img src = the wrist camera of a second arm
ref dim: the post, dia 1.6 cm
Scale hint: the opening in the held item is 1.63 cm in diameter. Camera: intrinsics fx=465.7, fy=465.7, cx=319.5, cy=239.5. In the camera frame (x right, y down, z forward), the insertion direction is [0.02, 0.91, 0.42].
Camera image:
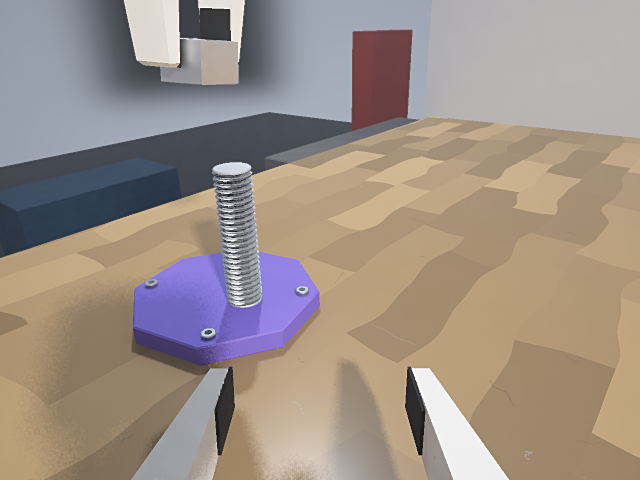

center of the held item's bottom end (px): (199, 80)
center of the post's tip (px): (231, 167)
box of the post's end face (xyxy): [213, 162, 249, 172]
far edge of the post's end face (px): (230, 162)
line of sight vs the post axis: 75 deg
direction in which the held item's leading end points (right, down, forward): [-0.06, 0.92, 0.40]
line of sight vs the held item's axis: 85 deg
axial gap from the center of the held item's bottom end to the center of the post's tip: 33.6 mm
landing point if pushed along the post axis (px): (210, 172)
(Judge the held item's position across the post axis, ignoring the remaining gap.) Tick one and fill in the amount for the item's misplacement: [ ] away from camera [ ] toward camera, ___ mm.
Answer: Toward camera, 5.1 mm
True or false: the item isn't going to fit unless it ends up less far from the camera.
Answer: False
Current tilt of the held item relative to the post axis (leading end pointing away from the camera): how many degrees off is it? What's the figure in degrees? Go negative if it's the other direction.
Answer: 0
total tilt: 5 deg
